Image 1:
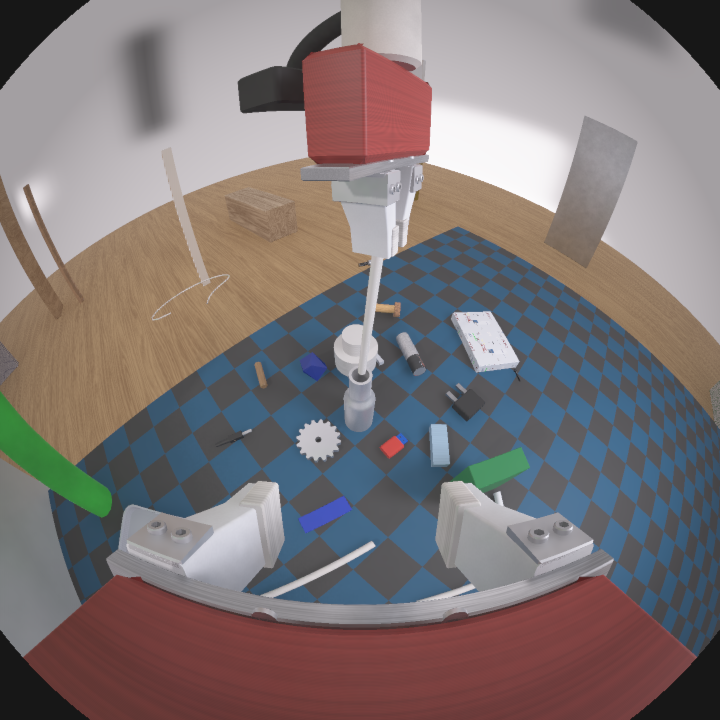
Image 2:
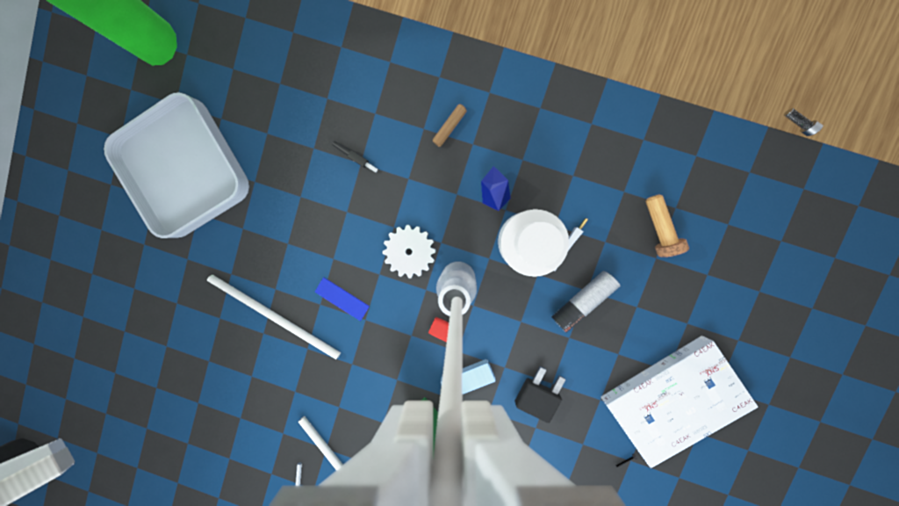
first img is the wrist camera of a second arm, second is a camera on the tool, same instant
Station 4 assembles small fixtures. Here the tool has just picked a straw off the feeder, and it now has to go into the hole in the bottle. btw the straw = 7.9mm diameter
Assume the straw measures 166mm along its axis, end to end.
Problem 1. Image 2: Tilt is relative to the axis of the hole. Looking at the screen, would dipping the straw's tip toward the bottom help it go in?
Yes

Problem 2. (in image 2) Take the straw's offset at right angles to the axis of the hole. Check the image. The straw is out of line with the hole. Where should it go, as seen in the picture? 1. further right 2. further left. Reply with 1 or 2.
2
